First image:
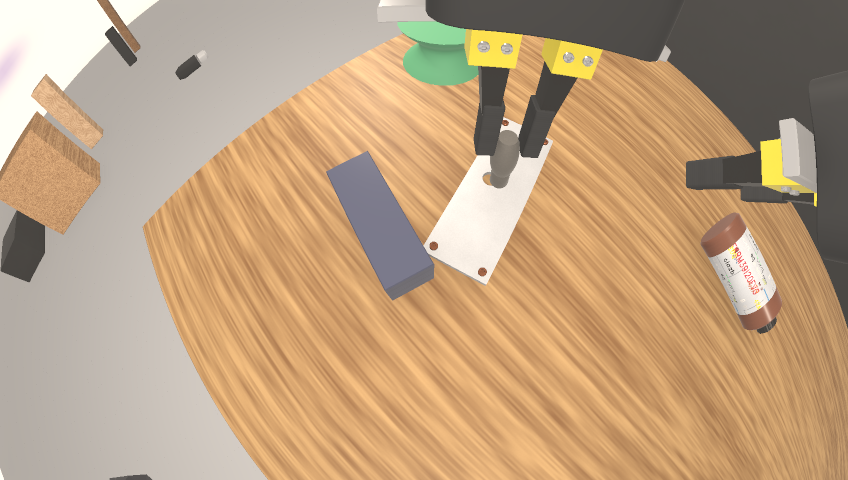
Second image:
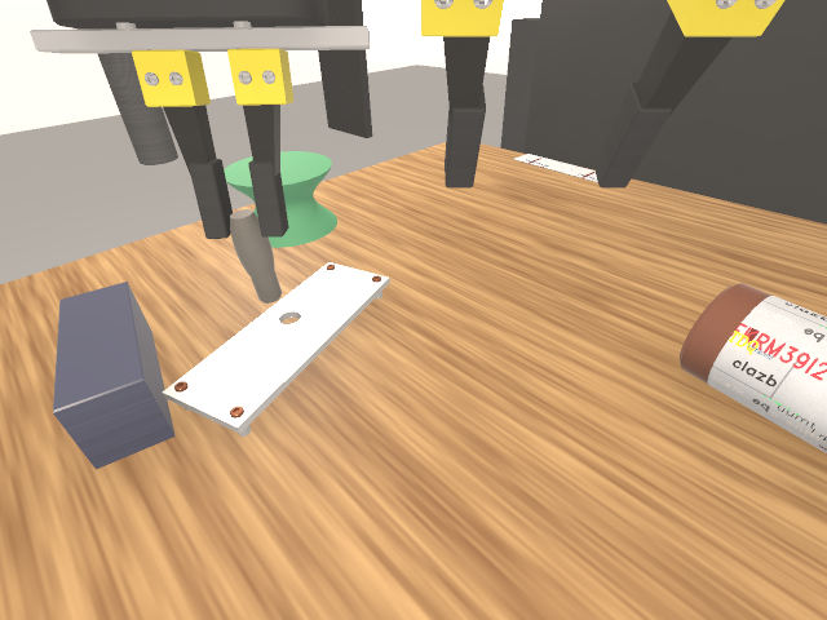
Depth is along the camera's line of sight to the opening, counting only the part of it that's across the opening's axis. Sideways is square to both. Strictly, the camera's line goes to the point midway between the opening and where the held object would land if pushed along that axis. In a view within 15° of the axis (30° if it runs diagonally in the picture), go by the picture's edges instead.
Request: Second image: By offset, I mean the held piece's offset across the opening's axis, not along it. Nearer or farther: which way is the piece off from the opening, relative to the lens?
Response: Nearer

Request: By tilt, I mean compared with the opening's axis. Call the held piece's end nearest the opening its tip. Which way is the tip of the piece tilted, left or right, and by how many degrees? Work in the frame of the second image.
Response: Right, 4 degrees

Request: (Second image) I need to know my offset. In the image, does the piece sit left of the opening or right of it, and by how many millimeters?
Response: Left of it, 6.2 mm

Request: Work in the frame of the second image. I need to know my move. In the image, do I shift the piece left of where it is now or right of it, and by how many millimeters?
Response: Right of it, 6.2 mm

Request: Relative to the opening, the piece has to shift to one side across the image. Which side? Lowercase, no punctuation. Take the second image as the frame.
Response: right
